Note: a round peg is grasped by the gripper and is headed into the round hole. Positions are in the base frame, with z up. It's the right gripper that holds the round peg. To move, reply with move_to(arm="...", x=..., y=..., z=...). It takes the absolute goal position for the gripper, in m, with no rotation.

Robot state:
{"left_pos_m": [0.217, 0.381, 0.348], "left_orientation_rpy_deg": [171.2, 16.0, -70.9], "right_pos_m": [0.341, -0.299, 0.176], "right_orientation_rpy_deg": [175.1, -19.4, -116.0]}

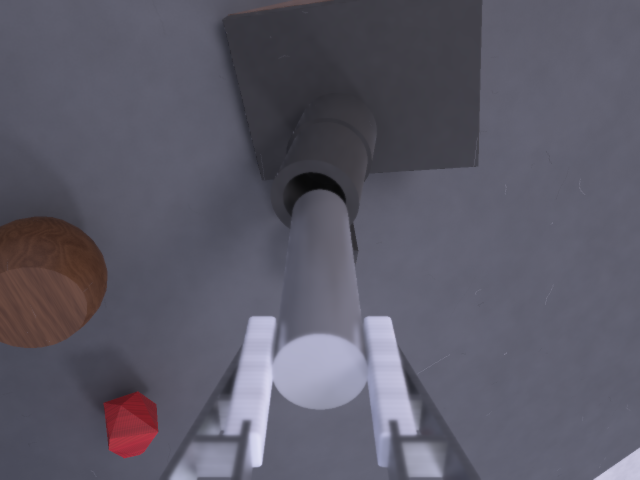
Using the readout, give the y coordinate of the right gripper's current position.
-0.299 m

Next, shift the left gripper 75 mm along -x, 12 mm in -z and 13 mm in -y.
move_to(arm="left", x=0.142, y=0.368, z=0.336)
